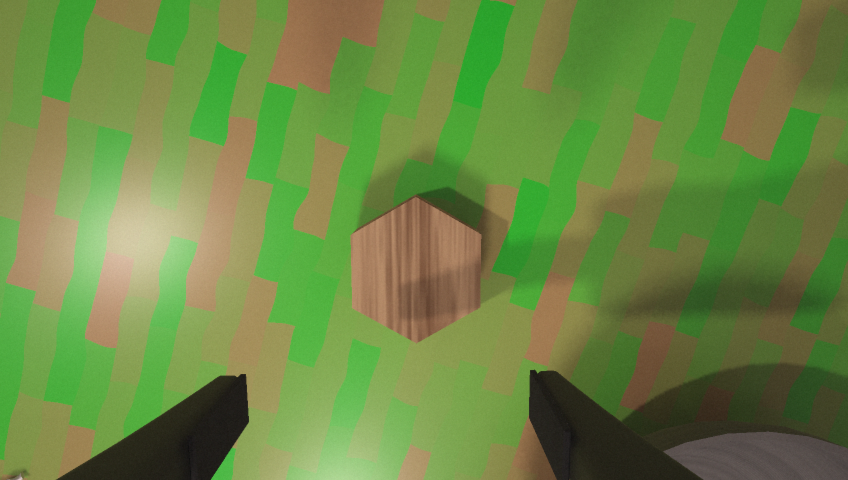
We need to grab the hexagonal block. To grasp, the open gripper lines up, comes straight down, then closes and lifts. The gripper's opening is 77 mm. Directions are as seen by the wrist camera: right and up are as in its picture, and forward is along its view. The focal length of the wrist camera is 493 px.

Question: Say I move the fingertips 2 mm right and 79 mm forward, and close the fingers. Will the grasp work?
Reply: No
